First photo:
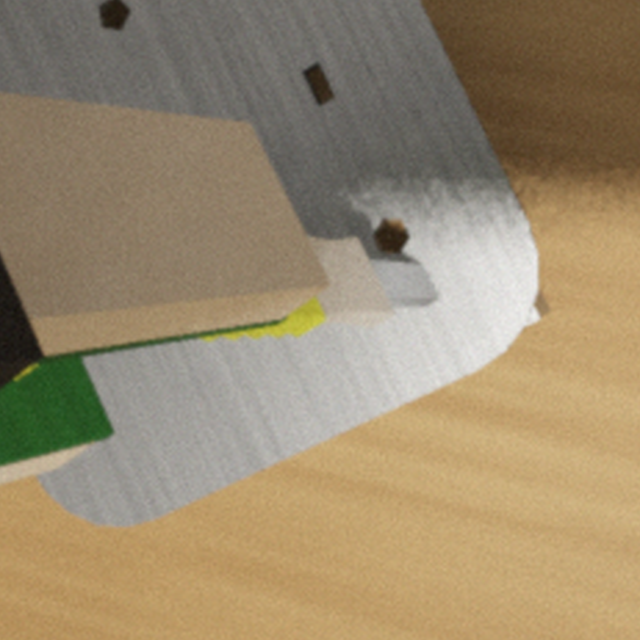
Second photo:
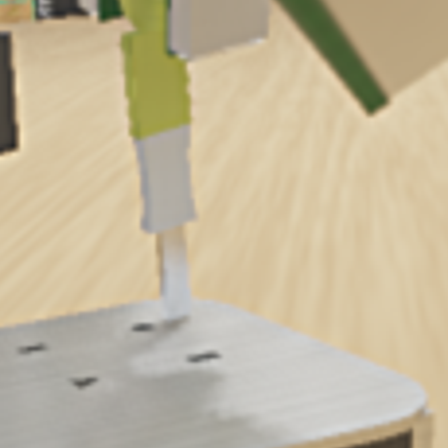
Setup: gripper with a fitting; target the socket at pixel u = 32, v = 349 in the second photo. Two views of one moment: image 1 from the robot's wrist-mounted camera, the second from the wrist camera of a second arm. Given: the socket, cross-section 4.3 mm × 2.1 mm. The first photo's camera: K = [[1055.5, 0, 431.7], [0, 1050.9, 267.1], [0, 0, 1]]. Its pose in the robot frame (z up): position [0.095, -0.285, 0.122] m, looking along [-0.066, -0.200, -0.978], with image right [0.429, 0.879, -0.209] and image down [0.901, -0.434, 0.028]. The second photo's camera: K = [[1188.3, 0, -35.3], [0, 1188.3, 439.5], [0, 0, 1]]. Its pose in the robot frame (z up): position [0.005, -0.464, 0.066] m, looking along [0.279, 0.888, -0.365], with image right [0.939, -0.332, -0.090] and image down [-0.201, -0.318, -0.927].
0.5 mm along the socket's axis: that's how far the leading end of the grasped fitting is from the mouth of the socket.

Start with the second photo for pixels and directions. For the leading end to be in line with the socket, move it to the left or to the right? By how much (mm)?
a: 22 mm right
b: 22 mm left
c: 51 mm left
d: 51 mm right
b
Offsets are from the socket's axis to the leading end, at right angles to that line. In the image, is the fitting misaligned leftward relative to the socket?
No
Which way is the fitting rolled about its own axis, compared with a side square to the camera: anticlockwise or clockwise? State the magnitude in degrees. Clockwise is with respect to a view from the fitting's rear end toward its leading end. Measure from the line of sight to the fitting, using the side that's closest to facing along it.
Hard to tell from this view: somewhere between 5° anticlockwise and 72° anticlockwise. I'd look again from closer, or from another side.
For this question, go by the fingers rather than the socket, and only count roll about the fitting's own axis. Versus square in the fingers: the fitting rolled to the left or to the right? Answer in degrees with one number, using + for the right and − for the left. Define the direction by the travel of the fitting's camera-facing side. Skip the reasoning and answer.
0
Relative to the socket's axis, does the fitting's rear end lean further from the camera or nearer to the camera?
Nearer
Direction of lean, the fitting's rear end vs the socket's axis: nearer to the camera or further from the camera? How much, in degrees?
10° nearer
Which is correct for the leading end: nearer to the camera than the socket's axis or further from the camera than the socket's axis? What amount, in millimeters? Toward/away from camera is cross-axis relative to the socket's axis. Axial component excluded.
11 mm further
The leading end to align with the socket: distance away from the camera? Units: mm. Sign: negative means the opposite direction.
-11
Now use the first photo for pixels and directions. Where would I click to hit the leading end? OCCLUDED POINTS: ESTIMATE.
(425, 285)
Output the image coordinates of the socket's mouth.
(318, 84)
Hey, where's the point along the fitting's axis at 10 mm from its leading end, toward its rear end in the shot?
(385, 283)
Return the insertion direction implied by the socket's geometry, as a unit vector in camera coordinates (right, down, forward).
[0.21, -0.03, 0.98]
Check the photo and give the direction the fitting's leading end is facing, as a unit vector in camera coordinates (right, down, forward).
[0.37, 0.04, 0.93]
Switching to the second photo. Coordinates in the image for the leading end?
(177, 315)
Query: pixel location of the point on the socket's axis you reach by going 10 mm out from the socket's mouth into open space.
(27, 281)
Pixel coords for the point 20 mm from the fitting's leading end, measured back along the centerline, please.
(166, 189)
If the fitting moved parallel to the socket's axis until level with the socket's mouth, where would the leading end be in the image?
(177, 318)
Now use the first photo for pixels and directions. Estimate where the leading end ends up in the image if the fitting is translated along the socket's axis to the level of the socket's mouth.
(426, 285)
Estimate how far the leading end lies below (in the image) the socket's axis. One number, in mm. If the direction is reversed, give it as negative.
19
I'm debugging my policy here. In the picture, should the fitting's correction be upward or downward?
Upward
